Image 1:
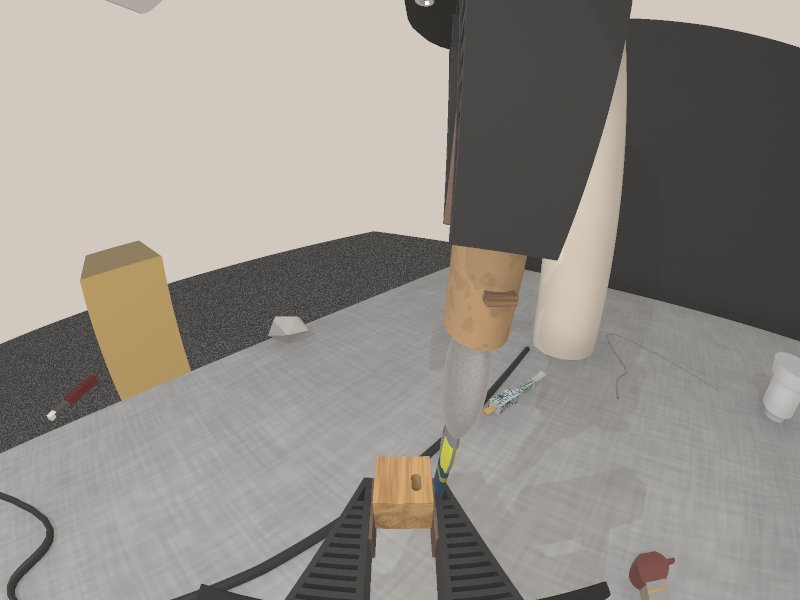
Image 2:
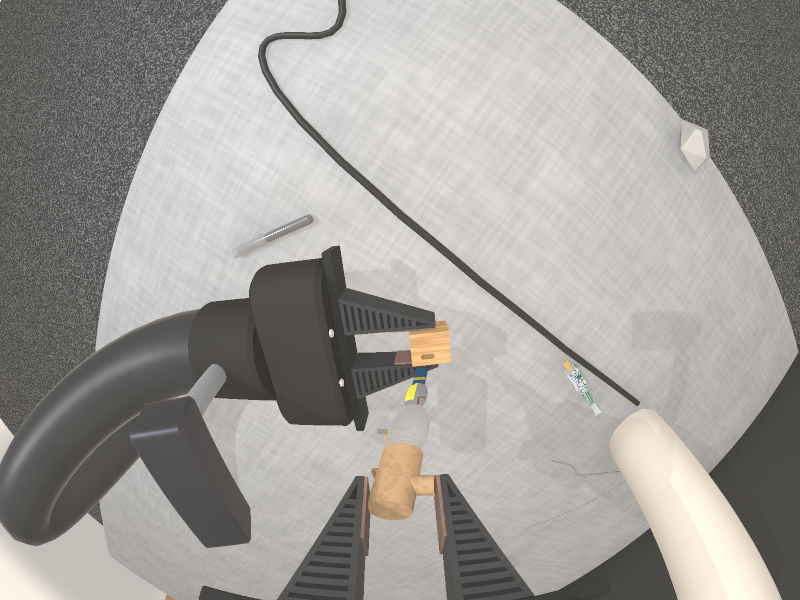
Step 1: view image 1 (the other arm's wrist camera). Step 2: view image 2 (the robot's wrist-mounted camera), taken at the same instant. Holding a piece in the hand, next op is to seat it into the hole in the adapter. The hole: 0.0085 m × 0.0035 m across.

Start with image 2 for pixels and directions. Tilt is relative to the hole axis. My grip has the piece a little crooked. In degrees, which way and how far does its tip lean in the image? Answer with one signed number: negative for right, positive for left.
-11°

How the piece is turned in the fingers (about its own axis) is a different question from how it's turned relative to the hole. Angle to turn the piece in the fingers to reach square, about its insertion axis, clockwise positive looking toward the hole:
+11°

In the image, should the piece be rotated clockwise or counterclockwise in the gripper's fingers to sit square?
clockwise

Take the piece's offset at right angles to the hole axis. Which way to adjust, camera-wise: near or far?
Near.

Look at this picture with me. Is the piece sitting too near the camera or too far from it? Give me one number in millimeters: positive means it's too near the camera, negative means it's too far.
-7 mm

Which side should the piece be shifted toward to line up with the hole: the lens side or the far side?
the lens side

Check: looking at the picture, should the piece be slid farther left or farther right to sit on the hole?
Farther right

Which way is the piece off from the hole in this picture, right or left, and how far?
Left, 5 mm

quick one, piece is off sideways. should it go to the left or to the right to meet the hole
to the right

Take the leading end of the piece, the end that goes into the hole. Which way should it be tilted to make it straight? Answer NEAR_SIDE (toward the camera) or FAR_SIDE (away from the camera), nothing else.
FAR_SIDE

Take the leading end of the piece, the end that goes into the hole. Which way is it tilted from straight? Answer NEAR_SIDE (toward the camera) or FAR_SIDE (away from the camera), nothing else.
NEAR_SIDE

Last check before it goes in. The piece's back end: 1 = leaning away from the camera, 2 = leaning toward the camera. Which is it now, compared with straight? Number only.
1
